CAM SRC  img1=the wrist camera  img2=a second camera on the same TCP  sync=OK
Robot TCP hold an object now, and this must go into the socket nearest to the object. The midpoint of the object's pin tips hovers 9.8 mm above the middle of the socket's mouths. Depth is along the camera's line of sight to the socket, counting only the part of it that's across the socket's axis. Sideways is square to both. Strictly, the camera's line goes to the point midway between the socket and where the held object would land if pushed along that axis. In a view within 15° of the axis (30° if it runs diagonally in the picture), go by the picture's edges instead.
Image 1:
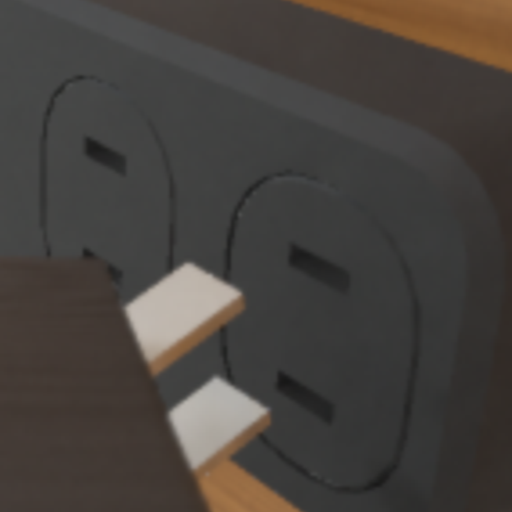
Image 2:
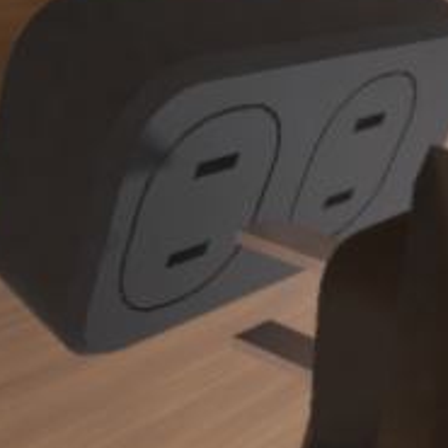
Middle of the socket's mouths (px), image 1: (311, 334)
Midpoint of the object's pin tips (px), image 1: (233, 341)
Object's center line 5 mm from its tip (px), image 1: (187, 376)
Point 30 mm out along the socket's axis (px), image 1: (21, 444)
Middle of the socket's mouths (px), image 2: (201, 211)
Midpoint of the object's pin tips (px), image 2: (251, 281)
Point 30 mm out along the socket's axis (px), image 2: (401, 370)
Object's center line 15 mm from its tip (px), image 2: (359, 324)
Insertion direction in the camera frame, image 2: [-0.76, -0.51, 0.41]
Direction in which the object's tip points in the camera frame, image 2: [-0.82, -0.21, 0.53]
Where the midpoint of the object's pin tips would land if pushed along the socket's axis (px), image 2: (191, 231)
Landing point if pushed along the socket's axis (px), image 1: (320, 309)

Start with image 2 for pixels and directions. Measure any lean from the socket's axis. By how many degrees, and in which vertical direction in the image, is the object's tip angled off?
14° down

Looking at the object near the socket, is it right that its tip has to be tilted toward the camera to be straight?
Yes

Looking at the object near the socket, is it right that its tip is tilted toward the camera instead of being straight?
No

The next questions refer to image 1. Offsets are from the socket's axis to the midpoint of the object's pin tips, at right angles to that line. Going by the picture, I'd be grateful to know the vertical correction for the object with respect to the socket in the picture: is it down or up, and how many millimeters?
Down, 2 mm
